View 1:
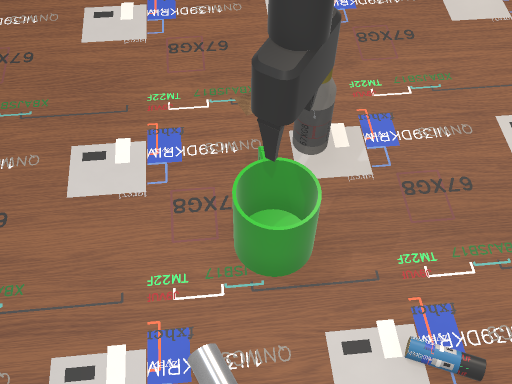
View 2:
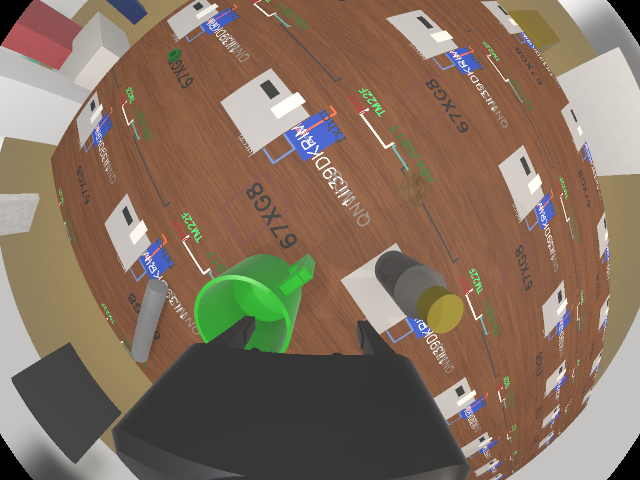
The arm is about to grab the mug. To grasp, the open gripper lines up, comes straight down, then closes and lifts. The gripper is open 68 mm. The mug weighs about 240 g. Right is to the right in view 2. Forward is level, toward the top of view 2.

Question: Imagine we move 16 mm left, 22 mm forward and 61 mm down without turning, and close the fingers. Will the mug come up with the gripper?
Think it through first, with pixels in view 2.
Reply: Open fingertips: [255, 269] and [330, 271]
Their height above the table: 52 mm
Way in: a finger hits the mug at [240, 280].
Answer: No

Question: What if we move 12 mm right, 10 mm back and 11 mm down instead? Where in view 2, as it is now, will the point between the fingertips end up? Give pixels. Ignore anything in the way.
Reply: [323, 330]

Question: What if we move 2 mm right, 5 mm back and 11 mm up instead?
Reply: [307, 339]

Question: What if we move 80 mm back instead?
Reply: [308, 406]

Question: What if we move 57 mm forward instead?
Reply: [303, 240]

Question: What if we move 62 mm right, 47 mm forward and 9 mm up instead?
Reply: [408, 259]

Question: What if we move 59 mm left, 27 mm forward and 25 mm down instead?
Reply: [231, 274]

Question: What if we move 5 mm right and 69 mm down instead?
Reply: [315, 291]
